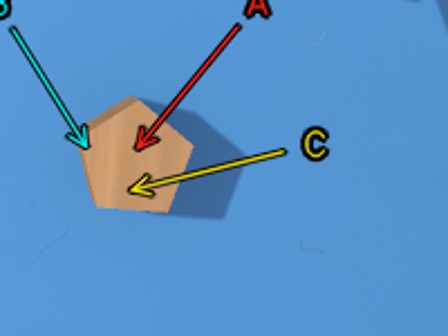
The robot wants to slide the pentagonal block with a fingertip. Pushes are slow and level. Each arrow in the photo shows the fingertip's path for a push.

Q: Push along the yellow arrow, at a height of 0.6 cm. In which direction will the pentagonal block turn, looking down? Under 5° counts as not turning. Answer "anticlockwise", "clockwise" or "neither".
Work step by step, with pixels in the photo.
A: The push goes from (283, 151) to (132, 189).
In the photo, it goes mostly left.
The center of mass is at (130, 156).
The push's line passes below the center of mass.
Pushing left, below the center of mass, turns it clockwise.
Answer: clockwise
